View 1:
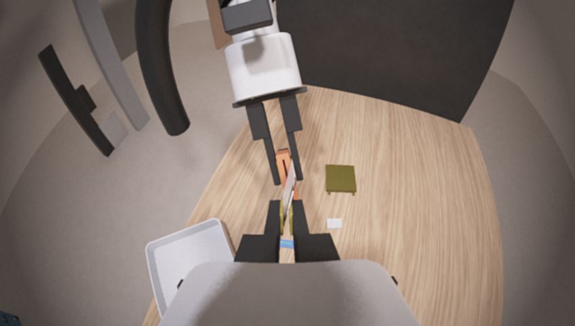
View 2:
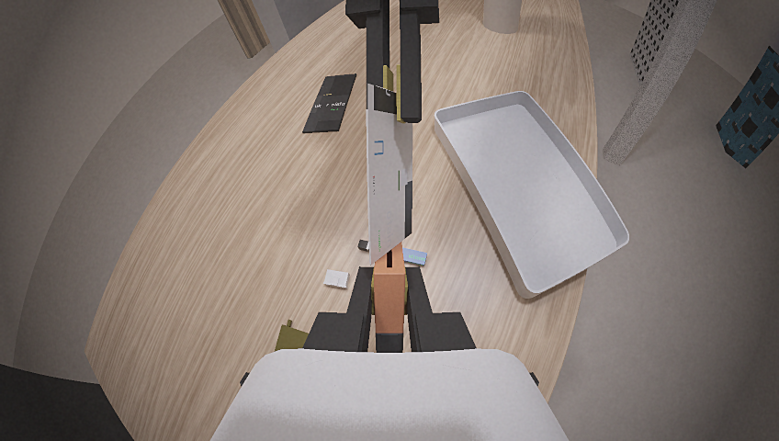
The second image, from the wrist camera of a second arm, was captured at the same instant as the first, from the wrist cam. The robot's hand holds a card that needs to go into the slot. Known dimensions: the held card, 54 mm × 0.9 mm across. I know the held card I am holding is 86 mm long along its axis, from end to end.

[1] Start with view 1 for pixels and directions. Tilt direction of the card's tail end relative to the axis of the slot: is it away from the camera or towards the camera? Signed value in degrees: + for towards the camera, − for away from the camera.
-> 0
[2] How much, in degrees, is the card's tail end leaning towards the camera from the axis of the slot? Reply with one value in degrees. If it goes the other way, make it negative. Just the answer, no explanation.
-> 0
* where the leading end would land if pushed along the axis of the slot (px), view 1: (286, 182)
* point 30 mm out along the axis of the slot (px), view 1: (288, 191)
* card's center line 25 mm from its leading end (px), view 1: (286, 189)
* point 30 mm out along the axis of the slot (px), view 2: (389, 195)
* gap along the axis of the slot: 0.0002 m
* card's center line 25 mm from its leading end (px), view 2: (393, 204)
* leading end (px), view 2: (393, 247)
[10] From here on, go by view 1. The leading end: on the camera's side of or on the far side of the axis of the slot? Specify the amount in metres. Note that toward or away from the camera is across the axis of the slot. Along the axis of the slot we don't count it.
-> 0.0002 m to the camera's side
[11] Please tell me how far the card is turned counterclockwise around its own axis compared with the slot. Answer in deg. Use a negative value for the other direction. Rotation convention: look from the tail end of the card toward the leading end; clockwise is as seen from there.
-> -26
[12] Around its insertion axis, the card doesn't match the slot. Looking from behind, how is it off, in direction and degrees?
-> Clockwise by 26°
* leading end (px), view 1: (286, 182)
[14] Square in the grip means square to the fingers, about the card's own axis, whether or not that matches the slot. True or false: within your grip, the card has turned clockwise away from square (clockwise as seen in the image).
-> True
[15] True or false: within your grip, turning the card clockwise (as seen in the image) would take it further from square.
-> True
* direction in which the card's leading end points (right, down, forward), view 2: [0.01, 0.96, 0.27]
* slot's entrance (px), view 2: (389, 246)
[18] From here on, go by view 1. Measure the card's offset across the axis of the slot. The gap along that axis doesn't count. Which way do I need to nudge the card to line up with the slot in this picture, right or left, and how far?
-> Right, 2.5 mm
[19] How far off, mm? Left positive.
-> 2.5 mm
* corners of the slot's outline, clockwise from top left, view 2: (387, 231), (391, 231), (392, 268), (386, 268)
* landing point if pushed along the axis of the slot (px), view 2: (393, 247)
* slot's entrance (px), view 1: (288, 182)
